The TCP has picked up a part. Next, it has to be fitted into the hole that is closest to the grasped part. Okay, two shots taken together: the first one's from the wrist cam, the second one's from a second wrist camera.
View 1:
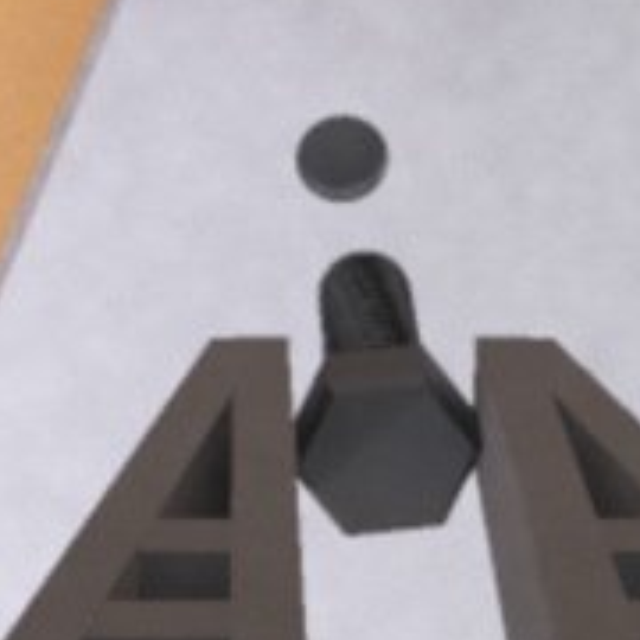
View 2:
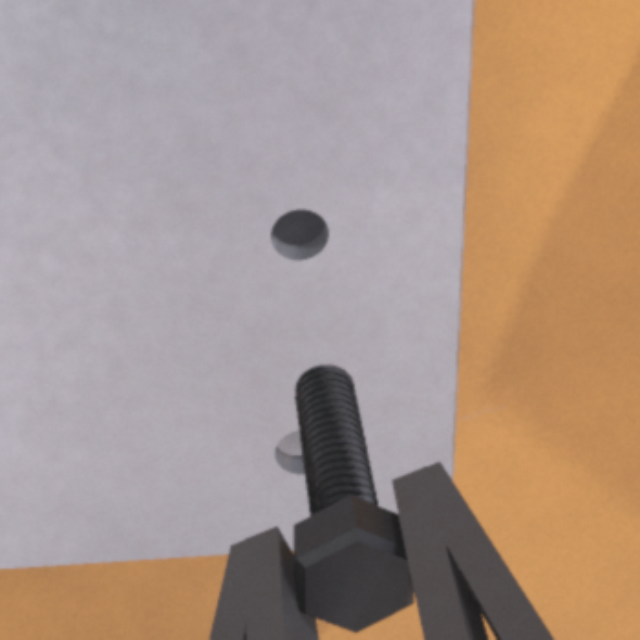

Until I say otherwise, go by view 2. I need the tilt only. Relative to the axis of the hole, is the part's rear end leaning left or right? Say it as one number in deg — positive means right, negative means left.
0
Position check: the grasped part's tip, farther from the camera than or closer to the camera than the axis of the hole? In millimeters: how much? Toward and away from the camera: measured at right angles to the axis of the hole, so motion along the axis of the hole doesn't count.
0 mm
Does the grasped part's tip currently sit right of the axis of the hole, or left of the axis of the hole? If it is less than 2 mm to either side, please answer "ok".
ok
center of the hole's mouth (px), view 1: (342, 159)
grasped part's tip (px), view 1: (364, 291)
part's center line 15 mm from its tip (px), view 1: (380, 412)
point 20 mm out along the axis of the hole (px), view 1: (357, 277)
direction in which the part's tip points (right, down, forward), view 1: [0.00, -0.33, 0.94]
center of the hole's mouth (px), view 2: (299, 235)
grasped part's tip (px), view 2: (324, 388)
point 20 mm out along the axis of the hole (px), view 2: (321, 362)
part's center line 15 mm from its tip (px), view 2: (347, 529)
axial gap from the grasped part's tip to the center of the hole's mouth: 23 mm
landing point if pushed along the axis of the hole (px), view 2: (299, 238)
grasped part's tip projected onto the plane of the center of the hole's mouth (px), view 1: (345, 154)
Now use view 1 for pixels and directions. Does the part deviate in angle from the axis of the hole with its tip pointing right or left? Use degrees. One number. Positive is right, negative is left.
0
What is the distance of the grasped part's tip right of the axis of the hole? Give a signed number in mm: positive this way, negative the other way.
0
